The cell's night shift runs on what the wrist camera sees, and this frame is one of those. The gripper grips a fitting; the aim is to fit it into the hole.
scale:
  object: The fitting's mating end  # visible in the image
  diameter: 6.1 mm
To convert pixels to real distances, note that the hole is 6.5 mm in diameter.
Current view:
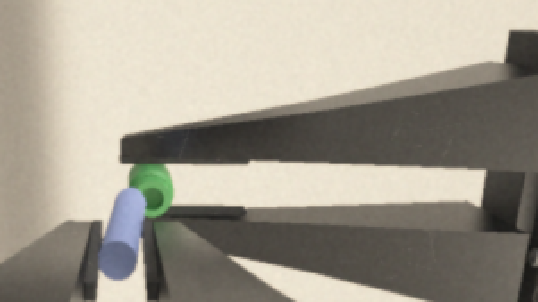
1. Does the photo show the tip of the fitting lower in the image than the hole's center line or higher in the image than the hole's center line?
Higher
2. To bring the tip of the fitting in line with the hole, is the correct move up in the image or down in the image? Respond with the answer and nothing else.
Down
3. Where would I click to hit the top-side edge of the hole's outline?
[152, 187]
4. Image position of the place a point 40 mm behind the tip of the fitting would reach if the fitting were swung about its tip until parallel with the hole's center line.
[132, 249]
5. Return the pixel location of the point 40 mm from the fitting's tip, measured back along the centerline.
[119, 249]
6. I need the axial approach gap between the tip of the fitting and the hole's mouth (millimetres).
11.6 mm
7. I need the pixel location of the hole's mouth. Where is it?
[151, 199]
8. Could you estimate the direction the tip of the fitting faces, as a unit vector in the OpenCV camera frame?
[0.06, -0.29, 0.95]
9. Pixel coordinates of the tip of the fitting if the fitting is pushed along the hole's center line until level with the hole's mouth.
[130, 187]
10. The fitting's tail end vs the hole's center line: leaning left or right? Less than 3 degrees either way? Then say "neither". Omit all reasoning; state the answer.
Left
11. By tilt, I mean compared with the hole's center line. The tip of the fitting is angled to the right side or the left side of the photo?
It is angled to the right side.
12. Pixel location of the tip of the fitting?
[131, 198]
